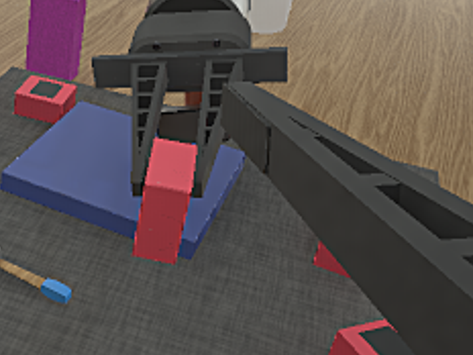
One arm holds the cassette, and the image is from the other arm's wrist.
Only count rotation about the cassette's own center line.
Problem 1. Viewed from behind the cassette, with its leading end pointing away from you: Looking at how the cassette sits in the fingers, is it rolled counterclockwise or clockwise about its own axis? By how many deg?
counterclockwise, 13.7°

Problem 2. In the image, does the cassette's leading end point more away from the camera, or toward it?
toward
